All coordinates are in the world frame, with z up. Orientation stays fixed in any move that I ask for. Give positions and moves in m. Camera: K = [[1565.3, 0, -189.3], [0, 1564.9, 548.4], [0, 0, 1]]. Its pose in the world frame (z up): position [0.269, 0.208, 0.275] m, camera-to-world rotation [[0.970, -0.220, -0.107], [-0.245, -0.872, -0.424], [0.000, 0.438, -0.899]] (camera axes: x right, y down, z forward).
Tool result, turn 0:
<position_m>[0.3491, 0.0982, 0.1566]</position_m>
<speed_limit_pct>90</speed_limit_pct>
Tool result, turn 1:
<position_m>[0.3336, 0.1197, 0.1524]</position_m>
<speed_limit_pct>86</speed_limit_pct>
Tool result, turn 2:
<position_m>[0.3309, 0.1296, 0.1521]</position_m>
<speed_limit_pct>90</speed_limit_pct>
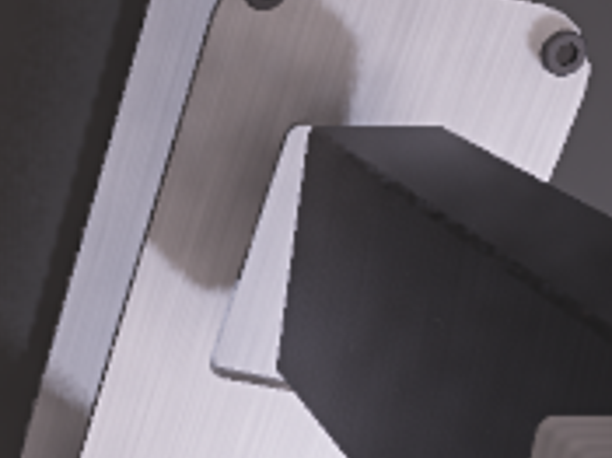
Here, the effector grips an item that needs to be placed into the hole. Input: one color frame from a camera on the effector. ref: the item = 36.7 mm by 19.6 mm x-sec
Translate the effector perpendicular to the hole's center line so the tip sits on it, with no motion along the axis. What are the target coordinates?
[0.3272, 0.1266, 0.1521]
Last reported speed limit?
90%
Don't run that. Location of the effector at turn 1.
[0.3336, 0.1197, 0.1524]
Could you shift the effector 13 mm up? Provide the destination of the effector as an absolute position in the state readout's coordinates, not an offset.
[0.3309, 0.1296, 0.1651]
